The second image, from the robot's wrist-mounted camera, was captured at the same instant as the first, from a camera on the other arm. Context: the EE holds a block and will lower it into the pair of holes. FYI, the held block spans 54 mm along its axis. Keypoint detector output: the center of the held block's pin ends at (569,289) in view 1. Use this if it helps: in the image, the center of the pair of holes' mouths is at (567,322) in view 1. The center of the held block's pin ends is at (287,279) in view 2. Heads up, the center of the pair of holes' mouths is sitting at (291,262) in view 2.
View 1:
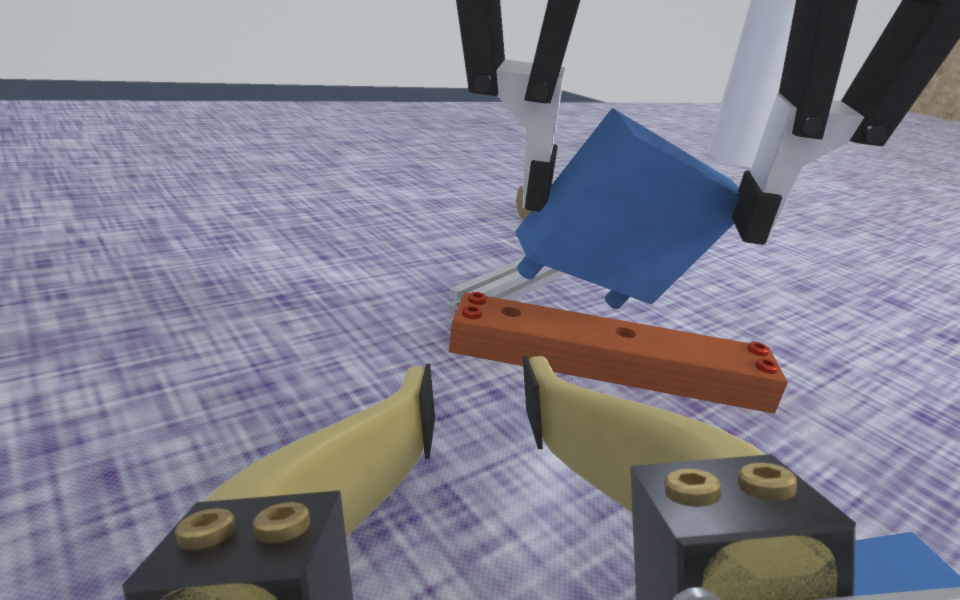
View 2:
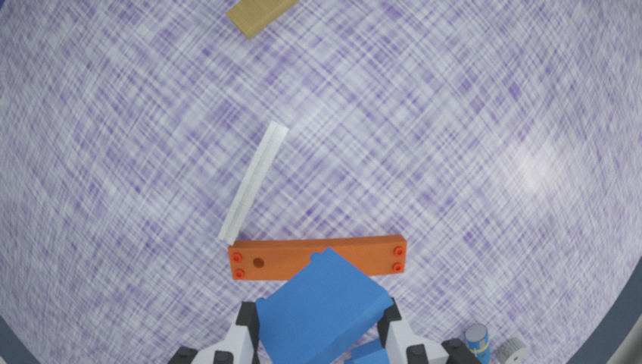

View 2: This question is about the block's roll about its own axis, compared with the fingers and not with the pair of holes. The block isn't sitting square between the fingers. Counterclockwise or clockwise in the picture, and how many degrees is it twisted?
Counterclockwise, 29°
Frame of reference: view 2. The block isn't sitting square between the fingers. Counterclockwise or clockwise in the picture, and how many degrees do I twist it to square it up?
Clockwise, 29°
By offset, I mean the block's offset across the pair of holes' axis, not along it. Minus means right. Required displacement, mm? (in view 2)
-1 mm
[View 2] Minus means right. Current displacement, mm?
1 mm
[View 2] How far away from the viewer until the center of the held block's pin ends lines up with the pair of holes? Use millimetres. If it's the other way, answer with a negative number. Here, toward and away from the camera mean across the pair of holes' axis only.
-3
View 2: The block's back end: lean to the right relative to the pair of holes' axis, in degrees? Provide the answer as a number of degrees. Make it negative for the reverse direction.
28
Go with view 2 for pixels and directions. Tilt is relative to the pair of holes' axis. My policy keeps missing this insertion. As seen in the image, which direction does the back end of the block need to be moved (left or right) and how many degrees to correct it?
Left, 28 degrees
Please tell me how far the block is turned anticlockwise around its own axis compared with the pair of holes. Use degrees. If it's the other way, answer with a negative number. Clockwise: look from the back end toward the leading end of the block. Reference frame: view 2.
30
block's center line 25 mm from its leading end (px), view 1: (620,232)
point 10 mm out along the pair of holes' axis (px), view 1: (573,295)
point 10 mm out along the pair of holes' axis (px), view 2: (290,271)
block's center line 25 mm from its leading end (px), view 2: (308,305)
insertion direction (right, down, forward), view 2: [-0.05, -0.19, 0.98]
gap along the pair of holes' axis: 13 mm
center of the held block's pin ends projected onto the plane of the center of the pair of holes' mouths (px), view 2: (288,267)
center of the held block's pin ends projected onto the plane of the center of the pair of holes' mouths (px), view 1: (562,325)
